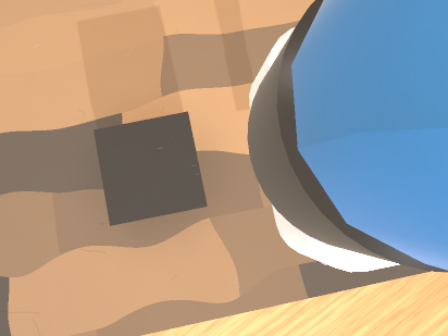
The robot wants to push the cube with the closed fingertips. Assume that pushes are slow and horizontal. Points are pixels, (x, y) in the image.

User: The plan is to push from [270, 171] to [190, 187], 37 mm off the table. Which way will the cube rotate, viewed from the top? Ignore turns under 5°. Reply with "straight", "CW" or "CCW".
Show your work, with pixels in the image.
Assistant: In the image, it goes mostly left.
The center of mass is at [153, 171].
The push's line passes below the center of mass.
Pushing left, below the center of mass, turns it clockwise.
Answer: CW
